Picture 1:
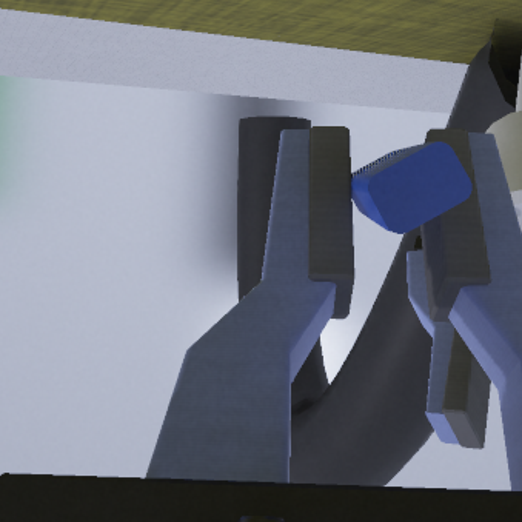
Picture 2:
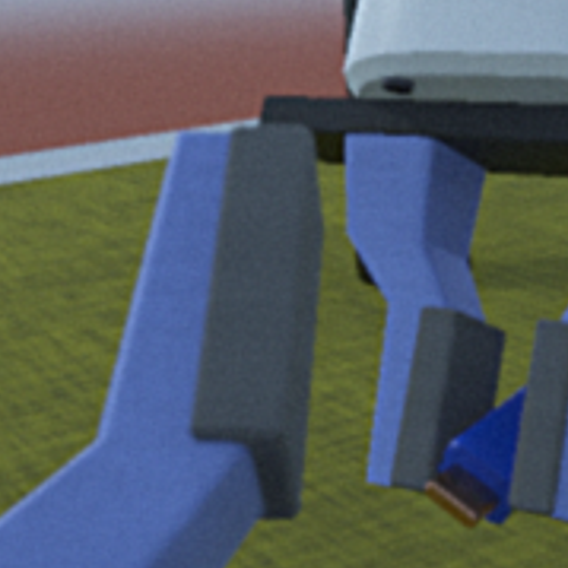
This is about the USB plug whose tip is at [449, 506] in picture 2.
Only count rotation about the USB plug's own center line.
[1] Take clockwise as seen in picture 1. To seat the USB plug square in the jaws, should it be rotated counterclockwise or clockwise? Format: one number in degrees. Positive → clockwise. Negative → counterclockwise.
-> 29
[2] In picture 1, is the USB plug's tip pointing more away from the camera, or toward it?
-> Away
